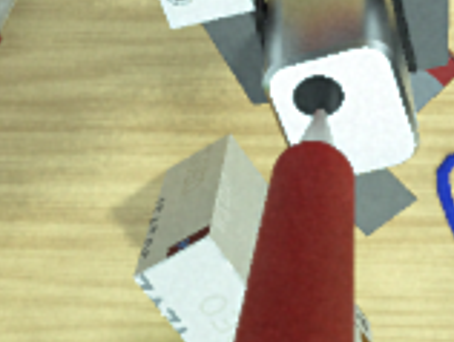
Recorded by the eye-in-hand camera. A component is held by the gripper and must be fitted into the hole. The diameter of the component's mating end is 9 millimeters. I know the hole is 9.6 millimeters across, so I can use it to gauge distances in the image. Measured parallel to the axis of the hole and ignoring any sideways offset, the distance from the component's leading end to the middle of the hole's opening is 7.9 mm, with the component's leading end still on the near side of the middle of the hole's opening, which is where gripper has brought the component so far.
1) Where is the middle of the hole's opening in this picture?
(318, 96)
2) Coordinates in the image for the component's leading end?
(320, 113)
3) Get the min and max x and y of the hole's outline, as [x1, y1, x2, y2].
[292, 74, 344, 117]
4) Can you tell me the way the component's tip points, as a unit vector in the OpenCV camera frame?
[0.10, -0.25, 0.96]
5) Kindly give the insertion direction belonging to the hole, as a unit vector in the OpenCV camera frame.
[0.03, -0.54, 0.84]
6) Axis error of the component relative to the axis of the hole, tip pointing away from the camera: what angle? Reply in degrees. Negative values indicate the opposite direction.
18.4
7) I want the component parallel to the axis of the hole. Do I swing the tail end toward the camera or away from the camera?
Away
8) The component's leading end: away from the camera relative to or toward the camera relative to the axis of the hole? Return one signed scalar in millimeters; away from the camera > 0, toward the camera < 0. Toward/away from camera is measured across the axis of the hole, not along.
-1.9
